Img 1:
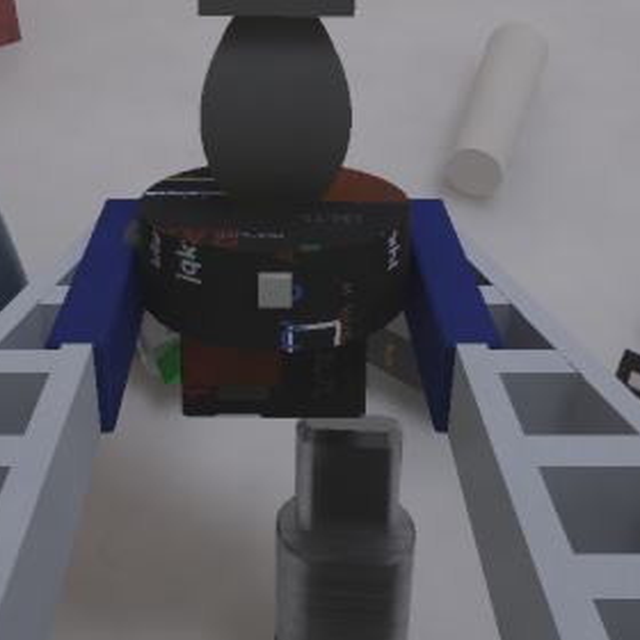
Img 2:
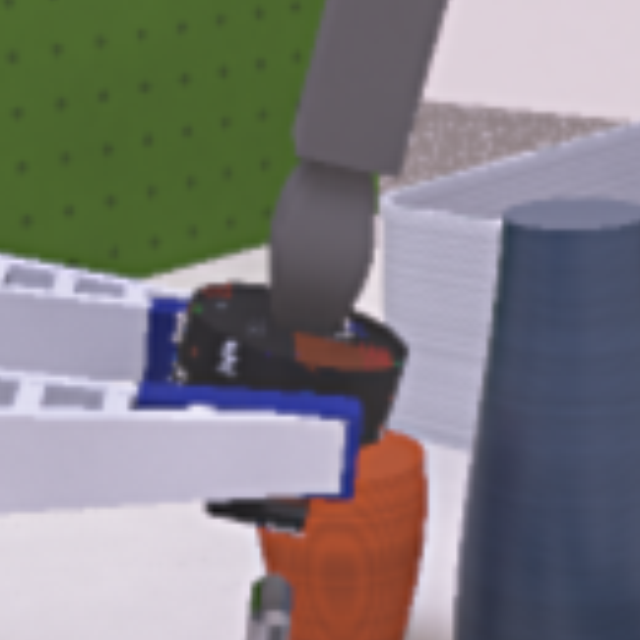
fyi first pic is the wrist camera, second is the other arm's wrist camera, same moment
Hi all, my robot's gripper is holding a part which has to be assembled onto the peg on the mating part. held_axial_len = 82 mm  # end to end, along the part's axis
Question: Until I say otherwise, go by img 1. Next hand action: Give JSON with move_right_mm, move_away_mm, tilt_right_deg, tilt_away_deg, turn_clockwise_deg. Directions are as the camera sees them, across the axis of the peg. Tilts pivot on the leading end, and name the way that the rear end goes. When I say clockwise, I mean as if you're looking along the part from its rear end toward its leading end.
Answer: {"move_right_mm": 10.8, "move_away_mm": 4.4, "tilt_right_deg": 0, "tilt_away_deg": -8, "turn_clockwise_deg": 4}
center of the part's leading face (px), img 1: (273, 385)
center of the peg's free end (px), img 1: (349, 421)
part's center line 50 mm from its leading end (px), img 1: (276, 22)
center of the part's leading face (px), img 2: (252, 495)
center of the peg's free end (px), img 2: (272, 591)
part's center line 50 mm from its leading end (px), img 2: (341, 165)
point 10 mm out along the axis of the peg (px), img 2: (280, 526)
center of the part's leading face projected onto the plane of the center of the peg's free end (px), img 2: (245, 557)
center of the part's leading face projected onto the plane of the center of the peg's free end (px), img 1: (273, 442)
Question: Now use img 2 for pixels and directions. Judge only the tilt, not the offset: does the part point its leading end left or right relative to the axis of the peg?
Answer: left
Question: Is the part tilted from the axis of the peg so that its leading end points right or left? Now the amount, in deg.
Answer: left, 7.7°
